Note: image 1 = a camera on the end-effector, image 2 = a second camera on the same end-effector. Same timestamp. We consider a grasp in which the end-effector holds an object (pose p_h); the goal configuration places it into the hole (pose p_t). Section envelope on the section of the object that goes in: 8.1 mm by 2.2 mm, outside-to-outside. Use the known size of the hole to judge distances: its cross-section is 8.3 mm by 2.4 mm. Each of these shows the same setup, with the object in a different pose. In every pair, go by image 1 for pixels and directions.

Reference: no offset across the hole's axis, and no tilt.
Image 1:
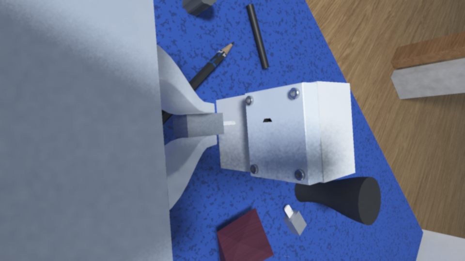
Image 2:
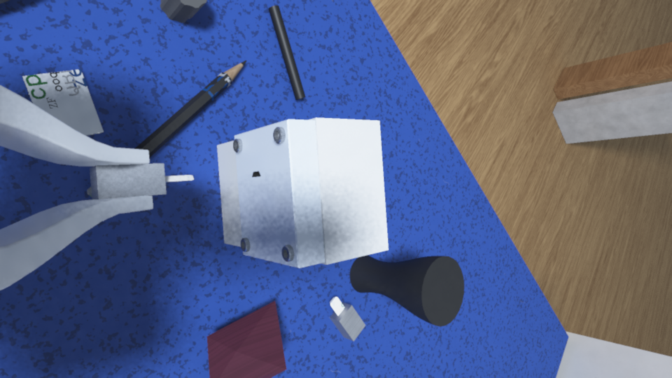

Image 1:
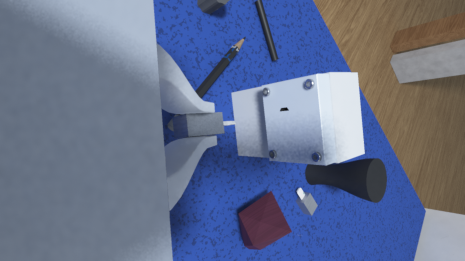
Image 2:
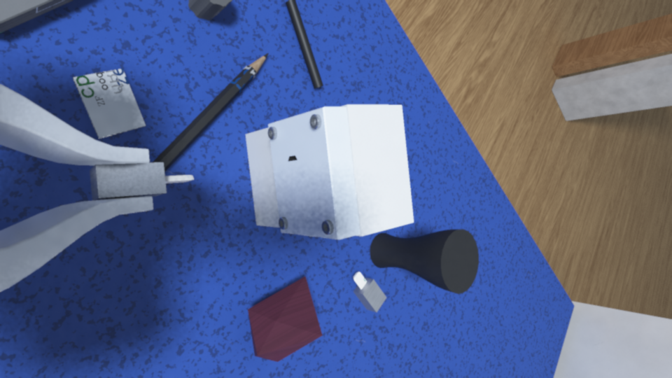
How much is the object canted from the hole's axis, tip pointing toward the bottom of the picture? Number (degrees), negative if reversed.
3
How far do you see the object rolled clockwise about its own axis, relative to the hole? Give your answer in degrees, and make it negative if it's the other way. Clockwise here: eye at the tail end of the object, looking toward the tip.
-4
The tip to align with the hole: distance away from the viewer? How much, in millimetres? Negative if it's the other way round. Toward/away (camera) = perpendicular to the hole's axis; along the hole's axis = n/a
5

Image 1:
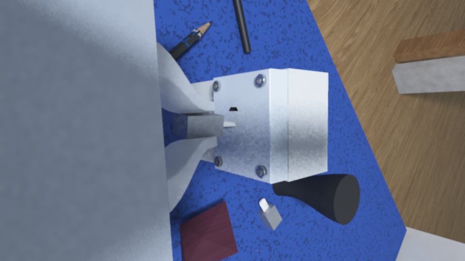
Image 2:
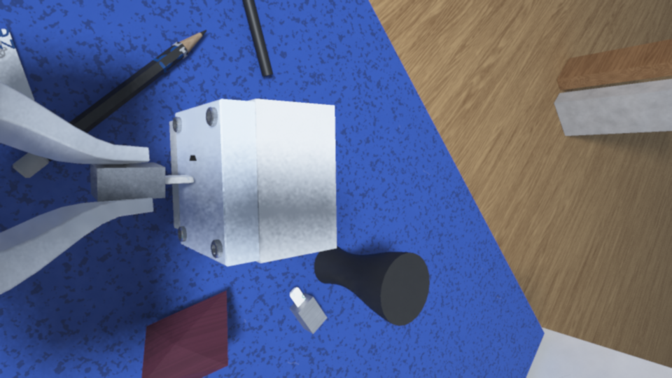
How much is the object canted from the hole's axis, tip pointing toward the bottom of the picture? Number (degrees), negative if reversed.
1
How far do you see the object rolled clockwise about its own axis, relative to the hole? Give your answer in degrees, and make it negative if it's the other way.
6
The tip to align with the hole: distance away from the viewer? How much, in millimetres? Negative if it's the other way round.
0

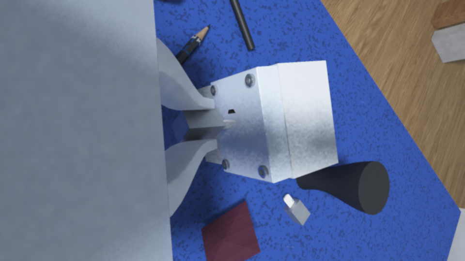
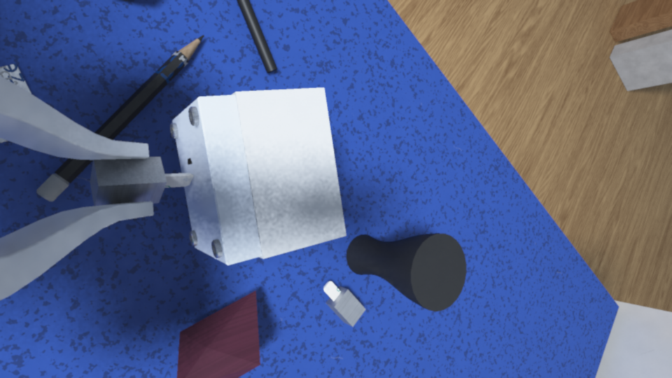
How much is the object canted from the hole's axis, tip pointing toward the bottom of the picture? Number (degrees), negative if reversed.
5
